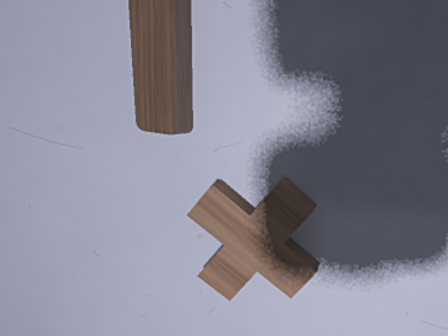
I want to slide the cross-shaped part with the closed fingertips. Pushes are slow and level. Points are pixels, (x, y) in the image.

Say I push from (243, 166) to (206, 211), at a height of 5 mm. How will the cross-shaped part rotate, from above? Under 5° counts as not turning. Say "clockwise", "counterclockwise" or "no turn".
counterclockwise
